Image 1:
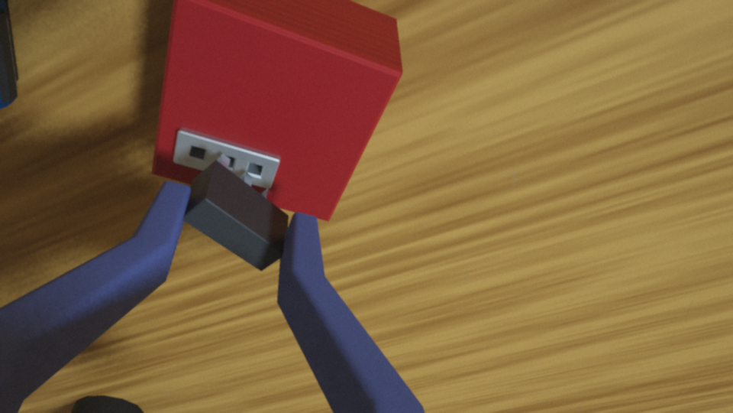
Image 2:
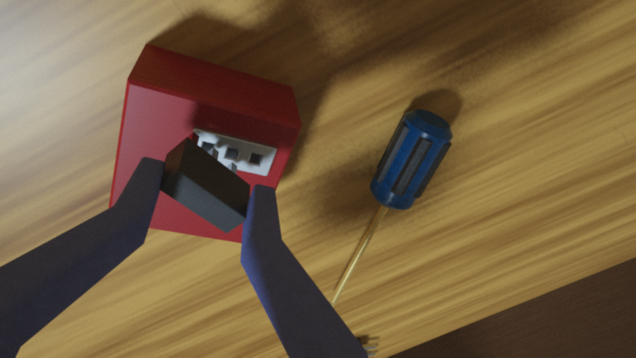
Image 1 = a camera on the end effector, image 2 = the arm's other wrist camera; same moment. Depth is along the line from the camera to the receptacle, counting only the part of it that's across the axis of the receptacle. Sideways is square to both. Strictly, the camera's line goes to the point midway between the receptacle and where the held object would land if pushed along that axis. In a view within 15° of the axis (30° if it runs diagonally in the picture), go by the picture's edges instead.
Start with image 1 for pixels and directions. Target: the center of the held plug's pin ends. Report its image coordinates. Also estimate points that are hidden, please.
[246, 176]
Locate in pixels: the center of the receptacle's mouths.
[226, 162]
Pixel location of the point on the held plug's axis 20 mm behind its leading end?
[237, 225]
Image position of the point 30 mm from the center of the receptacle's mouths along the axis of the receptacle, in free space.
[201, 243]
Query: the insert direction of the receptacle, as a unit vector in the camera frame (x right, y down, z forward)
[-0.01, -0.70, 0.72]
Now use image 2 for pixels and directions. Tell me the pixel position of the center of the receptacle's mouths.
[232, 154]
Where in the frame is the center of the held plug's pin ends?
[213, 151]
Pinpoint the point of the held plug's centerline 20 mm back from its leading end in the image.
[206, 193]
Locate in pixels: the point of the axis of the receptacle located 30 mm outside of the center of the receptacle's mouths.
[230, 212]
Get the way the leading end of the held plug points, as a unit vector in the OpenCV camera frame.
[-0.08, -0.64, 0.76]
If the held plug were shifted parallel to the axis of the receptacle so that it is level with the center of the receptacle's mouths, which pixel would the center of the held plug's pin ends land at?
[214, 147]
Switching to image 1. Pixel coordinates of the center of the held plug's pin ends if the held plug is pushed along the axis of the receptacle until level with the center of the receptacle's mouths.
[247, 170]
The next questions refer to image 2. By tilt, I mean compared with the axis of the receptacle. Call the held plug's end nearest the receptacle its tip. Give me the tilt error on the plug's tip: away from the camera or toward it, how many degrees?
Toward the camera, 5°
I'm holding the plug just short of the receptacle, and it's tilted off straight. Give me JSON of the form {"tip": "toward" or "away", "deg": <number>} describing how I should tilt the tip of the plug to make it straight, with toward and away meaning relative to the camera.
{"tip": "away", "deg": 5}
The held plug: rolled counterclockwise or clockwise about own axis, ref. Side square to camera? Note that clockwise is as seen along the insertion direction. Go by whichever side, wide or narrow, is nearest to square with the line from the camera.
clockwise
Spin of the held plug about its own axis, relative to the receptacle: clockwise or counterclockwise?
clockwise
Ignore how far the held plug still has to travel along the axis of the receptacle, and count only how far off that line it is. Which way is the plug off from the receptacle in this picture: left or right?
left
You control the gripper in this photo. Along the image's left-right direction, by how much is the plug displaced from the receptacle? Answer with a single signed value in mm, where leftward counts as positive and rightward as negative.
+6 mm
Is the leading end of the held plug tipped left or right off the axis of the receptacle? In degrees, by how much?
right, 3°
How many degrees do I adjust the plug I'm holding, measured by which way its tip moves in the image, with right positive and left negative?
-3°
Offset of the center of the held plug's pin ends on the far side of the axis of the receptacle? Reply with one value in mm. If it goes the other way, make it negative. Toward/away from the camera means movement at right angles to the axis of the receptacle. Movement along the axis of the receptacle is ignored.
-2
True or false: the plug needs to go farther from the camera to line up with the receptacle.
True
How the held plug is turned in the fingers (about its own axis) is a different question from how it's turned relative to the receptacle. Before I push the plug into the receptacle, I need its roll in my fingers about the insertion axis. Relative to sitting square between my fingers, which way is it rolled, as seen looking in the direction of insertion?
Clockwise
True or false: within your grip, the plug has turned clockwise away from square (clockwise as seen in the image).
True
